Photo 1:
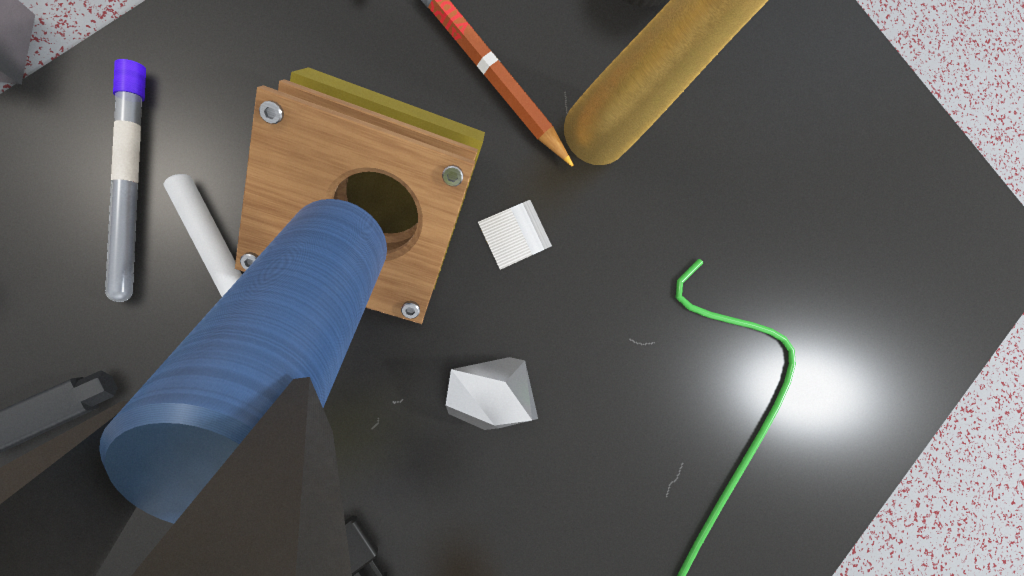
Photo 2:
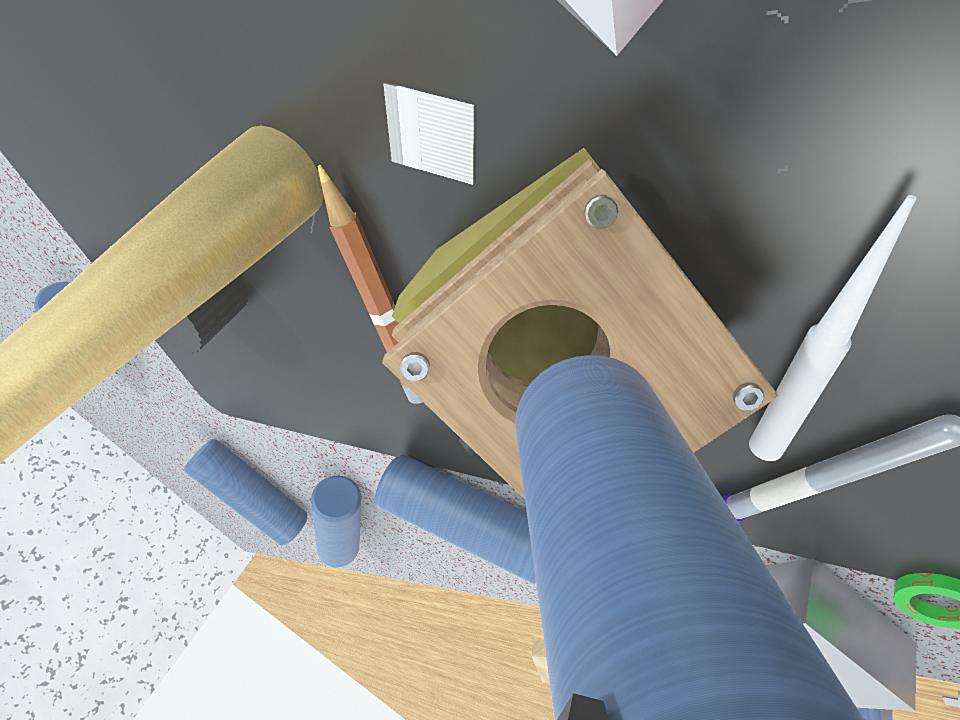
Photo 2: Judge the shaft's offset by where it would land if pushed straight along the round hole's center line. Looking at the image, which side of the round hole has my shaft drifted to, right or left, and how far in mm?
Right, 4.5 mm
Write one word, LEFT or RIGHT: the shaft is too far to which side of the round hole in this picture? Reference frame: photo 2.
RIGHT
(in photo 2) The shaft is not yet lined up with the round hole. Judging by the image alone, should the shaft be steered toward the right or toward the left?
Toward the left
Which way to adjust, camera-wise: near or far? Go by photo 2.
Near.
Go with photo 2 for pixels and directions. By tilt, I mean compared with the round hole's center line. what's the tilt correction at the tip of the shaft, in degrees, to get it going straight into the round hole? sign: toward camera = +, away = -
+2°
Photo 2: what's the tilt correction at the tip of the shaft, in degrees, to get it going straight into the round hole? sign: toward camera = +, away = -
+2°
